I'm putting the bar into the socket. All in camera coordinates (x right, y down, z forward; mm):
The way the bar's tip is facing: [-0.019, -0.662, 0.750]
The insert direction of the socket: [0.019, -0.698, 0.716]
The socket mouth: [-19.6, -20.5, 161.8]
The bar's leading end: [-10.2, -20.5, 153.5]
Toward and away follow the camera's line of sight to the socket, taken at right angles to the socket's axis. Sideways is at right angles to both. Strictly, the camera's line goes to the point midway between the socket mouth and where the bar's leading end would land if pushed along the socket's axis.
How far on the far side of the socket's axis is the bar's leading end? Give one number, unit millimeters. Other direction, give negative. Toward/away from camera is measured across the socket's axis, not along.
-7.3
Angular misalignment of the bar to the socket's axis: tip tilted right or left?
left
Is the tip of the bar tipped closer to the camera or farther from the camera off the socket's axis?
farther
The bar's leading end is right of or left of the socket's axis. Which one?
right
